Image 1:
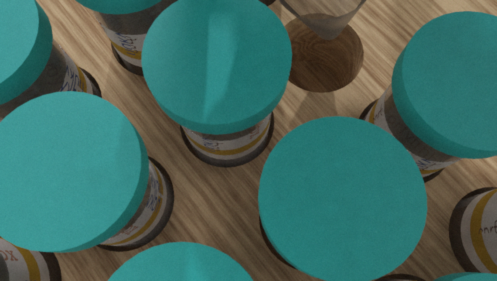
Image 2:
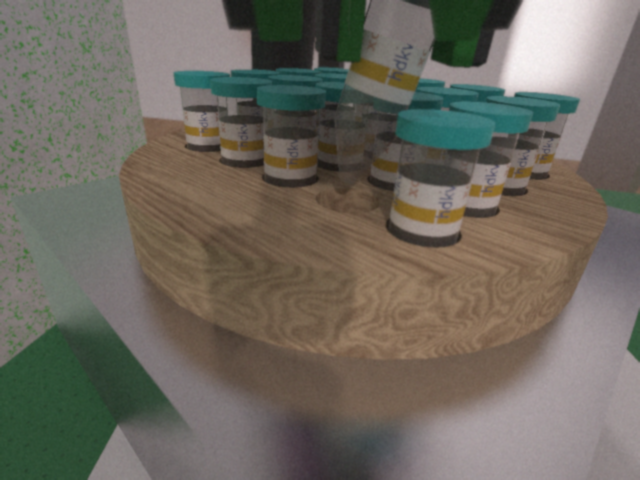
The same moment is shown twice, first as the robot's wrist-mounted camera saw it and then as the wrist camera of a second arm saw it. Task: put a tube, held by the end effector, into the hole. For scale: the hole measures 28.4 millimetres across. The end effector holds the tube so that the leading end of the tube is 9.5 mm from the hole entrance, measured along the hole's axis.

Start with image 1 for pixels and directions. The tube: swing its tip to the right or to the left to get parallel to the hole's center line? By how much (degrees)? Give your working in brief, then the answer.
Tip at (329, 30)
10 mm back along its center line: (327, 9)
If it were straight, that would be at (336, 10)
The difference has a component of 8.7 px to the left
At about 3.69 px/mm, that's 8.7 / 3.69 = 2.4 mm
Its top leans asin(2.4 / 10) = 14° that way, so its tip points to the right
So: Left, 14 degrees
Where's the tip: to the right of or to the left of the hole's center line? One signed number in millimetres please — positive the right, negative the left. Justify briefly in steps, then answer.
Tip at (329, 30), hole at (319, 51)
Gap along the axis ≈ 9.5 mm
Pushed straight in, it lands at (323, 47)
Its miss has a component of 2.8 px to the right
Scale that way ≈ 3.16 px/mm
Offset = 2.8 / 3.16 = 0.9 mm
So: 0.9
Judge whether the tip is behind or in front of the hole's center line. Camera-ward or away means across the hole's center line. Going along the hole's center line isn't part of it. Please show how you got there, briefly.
Image 1: tip at (329, 30), hole at (319, 51)
Image 2: tip at (346, 180), hole at (347, 199)
Let g be the gap along the axis, d the offset away from image 1's camera, and s the offset to the right in image 1
s ≈ 0.9 mm
In image 1 it looks 6.5 mm out along the axis: 0.51 g + 0.86 d - 0.01 s = 6.5
In image 2 it looks 8.1 mm out along the axis: 0.93 g - 0.37 d + 0.05 s = 8.1
Solving: g = 9.4 mm, d = 2.0 mm
So: Behind
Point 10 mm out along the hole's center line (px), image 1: (324, 34)
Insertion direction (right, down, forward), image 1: [0.00, 0.29, 0.96]
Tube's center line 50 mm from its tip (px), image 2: (391, 53)
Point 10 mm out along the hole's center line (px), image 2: (349, 178)
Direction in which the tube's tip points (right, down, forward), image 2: [-0.28, 0.83, 0.49]
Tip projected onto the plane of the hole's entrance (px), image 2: (345, 201)
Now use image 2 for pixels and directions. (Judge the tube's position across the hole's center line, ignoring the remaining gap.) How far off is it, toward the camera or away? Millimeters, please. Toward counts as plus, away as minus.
+1.8 mm
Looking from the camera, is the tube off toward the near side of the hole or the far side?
Near side
